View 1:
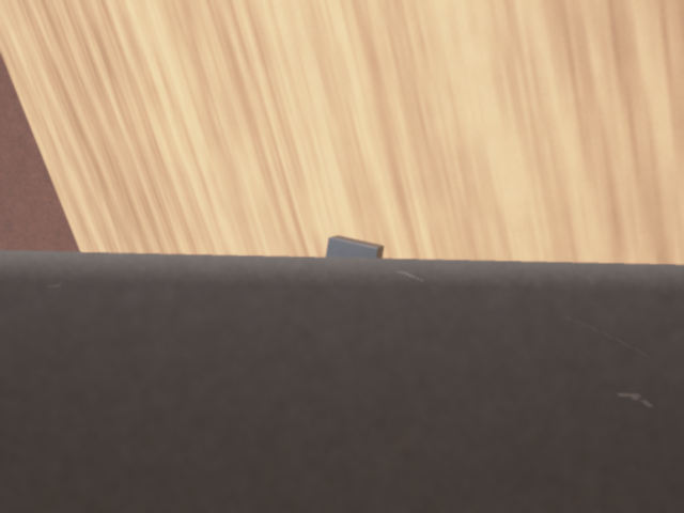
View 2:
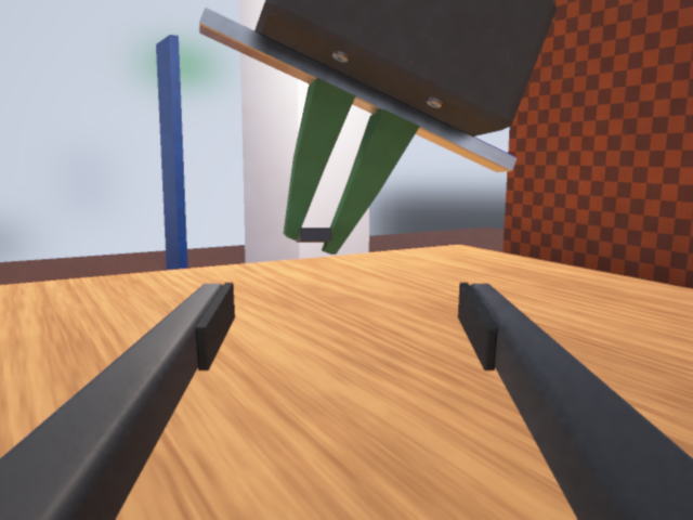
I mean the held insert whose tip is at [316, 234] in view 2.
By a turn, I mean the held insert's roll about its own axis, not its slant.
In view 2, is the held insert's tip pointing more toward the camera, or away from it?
Toward
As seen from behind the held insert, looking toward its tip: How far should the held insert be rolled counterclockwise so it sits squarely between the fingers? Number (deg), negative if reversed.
22
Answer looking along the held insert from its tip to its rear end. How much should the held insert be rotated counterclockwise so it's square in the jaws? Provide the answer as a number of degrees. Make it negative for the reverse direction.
-22
